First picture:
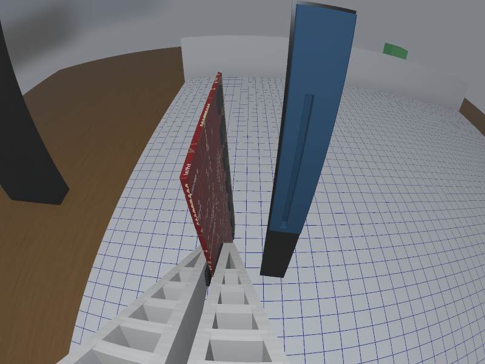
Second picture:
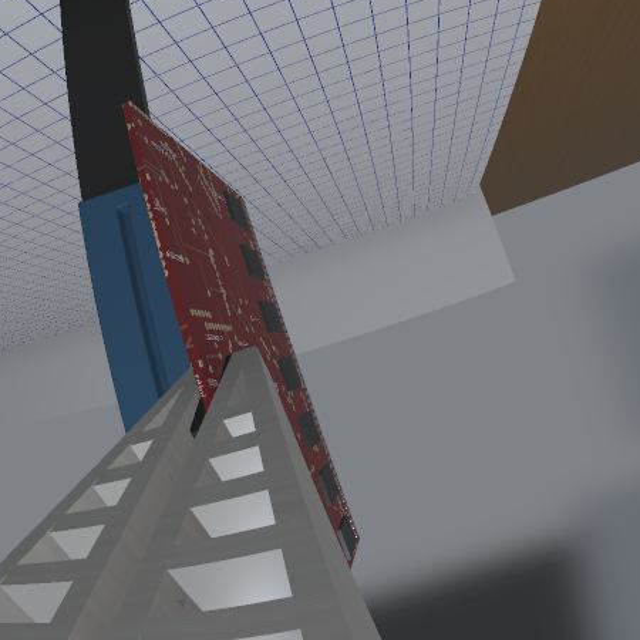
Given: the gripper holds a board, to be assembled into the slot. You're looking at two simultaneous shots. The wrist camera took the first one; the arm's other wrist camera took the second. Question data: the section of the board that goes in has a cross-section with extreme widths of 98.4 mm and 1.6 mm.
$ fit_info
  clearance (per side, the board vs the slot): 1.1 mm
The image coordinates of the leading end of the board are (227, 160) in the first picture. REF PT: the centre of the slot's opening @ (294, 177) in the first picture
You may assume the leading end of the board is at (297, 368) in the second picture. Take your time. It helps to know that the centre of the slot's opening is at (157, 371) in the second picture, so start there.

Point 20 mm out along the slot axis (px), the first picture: (294, 203)
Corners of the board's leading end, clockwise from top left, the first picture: (218, 77), (222, 77), (234, 213), (232, 213)
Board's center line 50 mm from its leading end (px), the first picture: (219, 239)
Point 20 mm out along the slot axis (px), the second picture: (132, 370)
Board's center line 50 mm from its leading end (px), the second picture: (239, 381)
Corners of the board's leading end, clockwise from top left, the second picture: (241, 209), (246, 206), (356, 530), (351, 531)
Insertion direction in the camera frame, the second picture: [0.08, 0.27, 0.96]
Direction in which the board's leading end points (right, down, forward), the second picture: [0.21, 0.21, 0.95]
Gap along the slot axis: 3 mm
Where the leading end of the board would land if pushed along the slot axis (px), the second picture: (297, 368)
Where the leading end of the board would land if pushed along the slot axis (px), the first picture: (228, 157)
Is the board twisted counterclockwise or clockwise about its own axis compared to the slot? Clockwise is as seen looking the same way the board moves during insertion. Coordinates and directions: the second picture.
Counterclockwise
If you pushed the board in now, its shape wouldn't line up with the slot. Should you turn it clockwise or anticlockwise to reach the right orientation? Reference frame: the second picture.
Turn it clockwise.
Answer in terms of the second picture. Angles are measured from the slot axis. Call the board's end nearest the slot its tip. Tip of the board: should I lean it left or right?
Left.
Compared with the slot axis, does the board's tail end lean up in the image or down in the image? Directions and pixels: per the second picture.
Down
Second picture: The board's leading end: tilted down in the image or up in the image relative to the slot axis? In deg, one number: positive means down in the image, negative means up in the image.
-2.8
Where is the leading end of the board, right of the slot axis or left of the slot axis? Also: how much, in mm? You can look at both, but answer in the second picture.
Right, 39 mm
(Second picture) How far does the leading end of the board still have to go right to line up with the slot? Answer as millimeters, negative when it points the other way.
-39
